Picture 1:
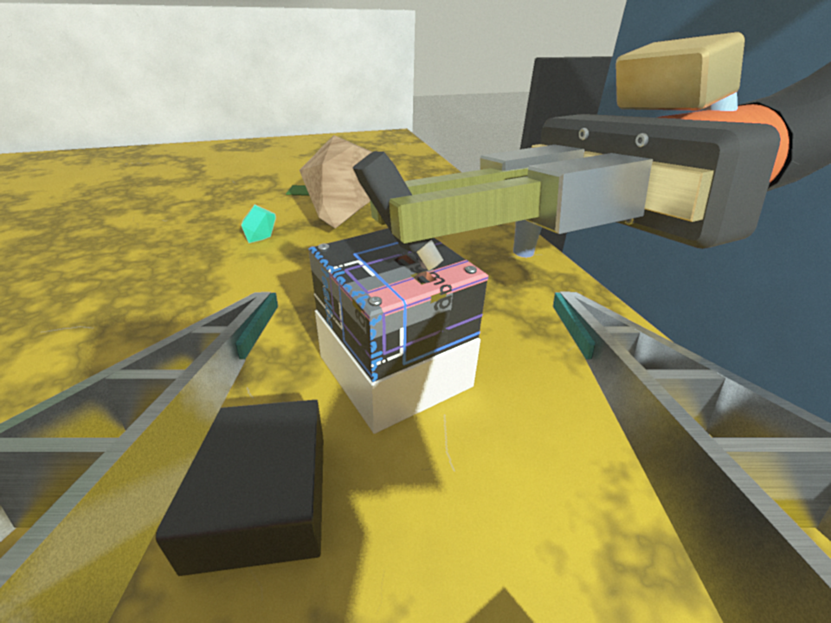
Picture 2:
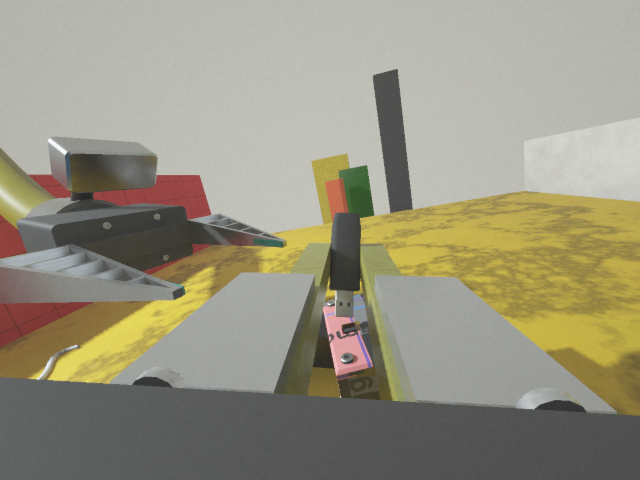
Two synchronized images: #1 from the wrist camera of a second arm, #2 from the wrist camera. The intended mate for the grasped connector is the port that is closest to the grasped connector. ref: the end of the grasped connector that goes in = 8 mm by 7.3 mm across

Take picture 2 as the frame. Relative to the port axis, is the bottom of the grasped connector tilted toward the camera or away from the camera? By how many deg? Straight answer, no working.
toward, 28°

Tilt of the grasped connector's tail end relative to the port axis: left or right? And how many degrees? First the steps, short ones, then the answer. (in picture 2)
Bottom at (343, 316)
30 mm back along its center line: (345, 253)
If it were straight, that would be at (331, 256)
The difference has a component of 14.3 px right
At about 2.15 px/mm, that's 14.3 / 2.15 = 6.7 mm
Its tail end leans asin(6.7 / 30) = 13° that way, so its bottom points left
Final answer: right, 13°

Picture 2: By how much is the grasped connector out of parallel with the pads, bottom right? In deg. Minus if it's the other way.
-1

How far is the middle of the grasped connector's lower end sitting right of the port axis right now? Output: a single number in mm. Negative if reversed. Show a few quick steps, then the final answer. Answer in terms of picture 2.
Bottom at (343, 316), port at (350, 327)
Gap along the axis ≈ 7.6 mm
Pushed straight in, it lands at (346, 330)
Its miss has a component of 4.5 px left
Scale that way ≈ 2.1 px/mm
Offset = 4.5 / 2.1 = 2.1 mm
Final answer: -2.1

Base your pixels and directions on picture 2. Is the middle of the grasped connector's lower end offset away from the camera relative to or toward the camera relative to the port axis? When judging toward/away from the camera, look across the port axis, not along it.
toward

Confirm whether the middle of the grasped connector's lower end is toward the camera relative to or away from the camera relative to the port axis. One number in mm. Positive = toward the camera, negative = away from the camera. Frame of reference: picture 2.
1.9
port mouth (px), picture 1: (424, 277)
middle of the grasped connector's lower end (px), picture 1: (432, 263)
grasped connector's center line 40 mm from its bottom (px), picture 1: (381, 182)
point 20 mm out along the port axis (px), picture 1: (426, 235)
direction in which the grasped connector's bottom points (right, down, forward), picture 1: [0.48, 0.69, 0.53]
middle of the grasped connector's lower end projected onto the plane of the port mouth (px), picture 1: (431, 279)

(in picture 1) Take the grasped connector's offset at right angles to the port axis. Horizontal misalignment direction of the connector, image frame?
right
